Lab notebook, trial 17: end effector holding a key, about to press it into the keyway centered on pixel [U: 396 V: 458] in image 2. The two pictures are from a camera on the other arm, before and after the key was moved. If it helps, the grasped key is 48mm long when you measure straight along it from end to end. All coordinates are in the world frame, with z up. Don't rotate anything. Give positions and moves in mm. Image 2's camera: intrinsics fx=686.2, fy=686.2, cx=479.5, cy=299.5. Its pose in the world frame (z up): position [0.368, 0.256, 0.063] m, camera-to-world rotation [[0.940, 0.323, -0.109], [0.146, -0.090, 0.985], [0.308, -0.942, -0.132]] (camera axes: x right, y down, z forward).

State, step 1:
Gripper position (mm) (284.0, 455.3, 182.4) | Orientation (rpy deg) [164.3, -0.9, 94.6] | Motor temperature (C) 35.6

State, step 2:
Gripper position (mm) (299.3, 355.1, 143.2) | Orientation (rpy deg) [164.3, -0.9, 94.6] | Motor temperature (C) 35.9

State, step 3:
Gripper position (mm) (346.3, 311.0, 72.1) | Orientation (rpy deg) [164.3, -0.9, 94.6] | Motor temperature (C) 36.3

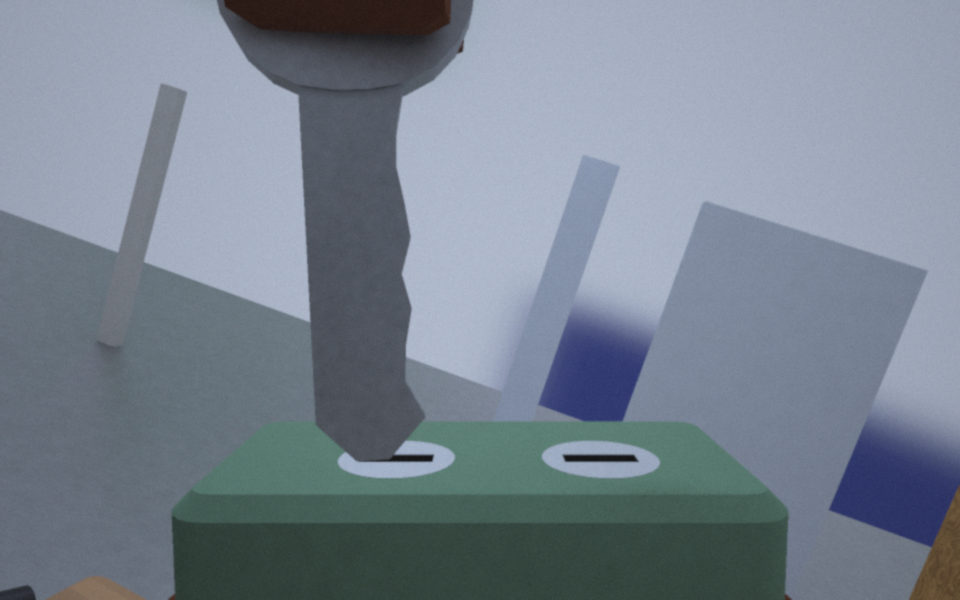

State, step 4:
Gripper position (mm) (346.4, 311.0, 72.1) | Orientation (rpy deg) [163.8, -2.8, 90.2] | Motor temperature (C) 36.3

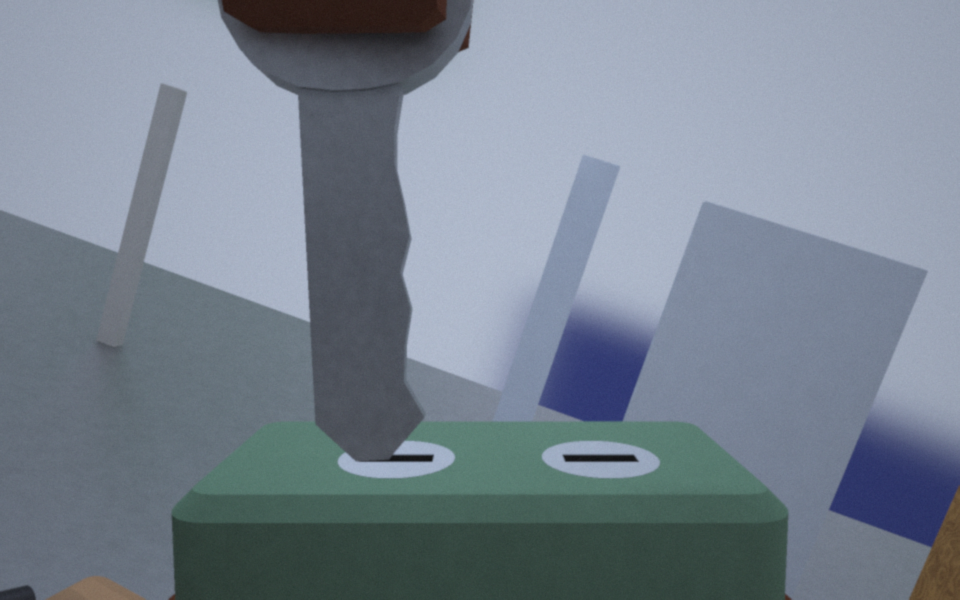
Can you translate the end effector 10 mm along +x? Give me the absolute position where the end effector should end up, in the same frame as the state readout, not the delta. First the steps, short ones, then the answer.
Now at (346.4, 311.0, 72.1)
Move by (10.0, 0.0, 0.0)
x: 346.4 + 10.0 = 356.4
y: 311.0 + 0.0 = 311.0
z: 72.1 + 0.0 = 72.1
Final answer: (356.4, 311.0, 72.1)
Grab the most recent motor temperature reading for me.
36.3 C
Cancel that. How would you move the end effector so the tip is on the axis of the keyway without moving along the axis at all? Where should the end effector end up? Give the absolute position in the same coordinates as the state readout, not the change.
(340.3, 340.9, 70.1)
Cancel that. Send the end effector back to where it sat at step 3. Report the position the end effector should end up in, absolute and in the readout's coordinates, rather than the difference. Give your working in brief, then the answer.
Now at (346.4, 311.0, 72.1)
Move by (-0.1, 0.0, 0.0)
x: 346.4 - 0.1 = 346.3
y: 311.0 + 0.0 = 311.0
z: 72.1 + 0.0 = 72.1
Final answer: (346.3, 311.0, 72.1)
